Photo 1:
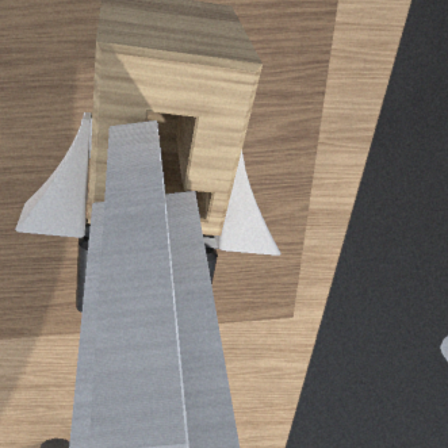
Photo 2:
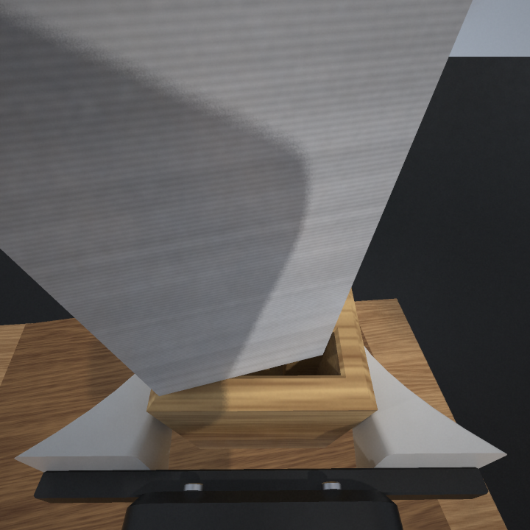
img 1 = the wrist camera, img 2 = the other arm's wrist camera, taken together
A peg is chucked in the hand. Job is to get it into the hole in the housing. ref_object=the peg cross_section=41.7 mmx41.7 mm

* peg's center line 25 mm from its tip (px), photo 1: x=141, y=207
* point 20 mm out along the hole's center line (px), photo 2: x=262, y=265
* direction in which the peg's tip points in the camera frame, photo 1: [-0.04, -0.70, 0.71]
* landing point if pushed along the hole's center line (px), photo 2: x=231, y=311
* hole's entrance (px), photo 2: x=262, y=304
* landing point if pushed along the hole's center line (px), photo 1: x=140, y=171
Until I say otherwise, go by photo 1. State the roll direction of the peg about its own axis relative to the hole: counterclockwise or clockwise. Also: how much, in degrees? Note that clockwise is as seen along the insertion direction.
14° counterclockwise
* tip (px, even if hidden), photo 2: x=230, y=306
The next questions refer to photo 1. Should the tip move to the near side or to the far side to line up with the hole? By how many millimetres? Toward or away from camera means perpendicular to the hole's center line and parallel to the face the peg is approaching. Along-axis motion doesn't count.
0.3 mm to the near side
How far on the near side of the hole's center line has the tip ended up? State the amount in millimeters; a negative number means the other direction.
-0.3
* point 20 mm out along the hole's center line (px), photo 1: x=167, y=193
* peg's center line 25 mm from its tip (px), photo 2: x=220, y=251
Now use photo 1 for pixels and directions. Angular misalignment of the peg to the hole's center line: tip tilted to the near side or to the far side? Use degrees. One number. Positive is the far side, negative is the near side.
0
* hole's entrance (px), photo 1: x=164, y=168
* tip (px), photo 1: x=140, y=175
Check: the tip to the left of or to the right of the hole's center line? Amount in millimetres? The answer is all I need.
9.7 mm left
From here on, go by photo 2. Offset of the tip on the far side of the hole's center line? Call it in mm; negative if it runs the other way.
-1.2
